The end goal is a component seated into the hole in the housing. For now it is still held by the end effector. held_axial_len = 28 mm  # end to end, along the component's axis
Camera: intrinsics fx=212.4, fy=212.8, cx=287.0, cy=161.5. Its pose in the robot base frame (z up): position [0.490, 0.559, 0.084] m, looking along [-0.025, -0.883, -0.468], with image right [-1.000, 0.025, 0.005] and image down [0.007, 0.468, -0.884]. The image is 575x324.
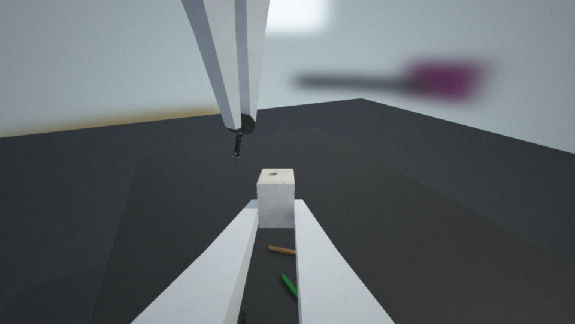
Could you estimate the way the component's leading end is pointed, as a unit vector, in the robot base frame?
[0.16, 0.41, -0.90]
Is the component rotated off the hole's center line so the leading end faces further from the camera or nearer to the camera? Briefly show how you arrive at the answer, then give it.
If it were straight, the component would be seen about 75° from end-on
It's seen about 86° from end-on
Its tail end leans 86 - 75 = 11° further from the camera, so its leading end points nearer to the camera
Answer: nearer
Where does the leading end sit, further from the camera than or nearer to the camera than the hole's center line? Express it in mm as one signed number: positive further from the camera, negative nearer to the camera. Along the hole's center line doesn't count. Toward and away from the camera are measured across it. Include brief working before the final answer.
Leading end at (236, 157), hole at (272, 173)
Gap along the axis ≈ 7.6 mm
Pushed straight in, it lands at (236, 168)
Its miss has a component of 7.5 px further from the camera
Scale that way ≈ 0.5 px/mm
Offset = 7.5 / 0.5 = 15.0 mm
Answer: 15.0
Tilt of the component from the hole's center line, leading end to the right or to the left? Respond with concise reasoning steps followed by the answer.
Leading end at (236, 157)
20 mm back along its center line: (240, 126)
If it were straight, that would be at (233, 126)
The difference has a component of 6.1 px to the right
At about 1.59 px/mm, that's 6.1 / 1.59 = 3.8 mm
Its tail end leans asin(3.8 / 20) = 11° that way, so its leading end points to the left
Answer: left
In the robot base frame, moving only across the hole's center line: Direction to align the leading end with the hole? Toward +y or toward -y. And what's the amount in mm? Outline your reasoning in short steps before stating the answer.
Move to the right ≈ 22.4 mm, along [-0.99, -0.14, -0.03]
Move further from the camera ≈ -15.1 mm, along [0.14, -0.97, -0.20]
y: 22.4 × -0.14 + -15.1 × -0.97 = 11.5 mm
Answer: +y, 11.5 mm
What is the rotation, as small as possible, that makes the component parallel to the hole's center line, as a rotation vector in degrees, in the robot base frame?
[-13, 9, 2]
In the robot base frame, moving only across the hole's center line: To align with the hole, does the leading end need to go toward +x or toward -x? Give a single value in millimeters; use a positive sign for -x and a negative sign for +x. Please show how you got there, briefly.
Move to the right ≈ 22.4 mm, along [-0.99, -0.14, -0.03]
Move further from the camera ≈ -15.1 mm, along [0.14, -0.97, -0.20]
x: 22.4 × -0.99 + -15.1 × 0.14 = -24.3 mm
Answer: 24.3
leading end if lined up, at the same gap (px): (272, 161)
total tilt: 16 degrees
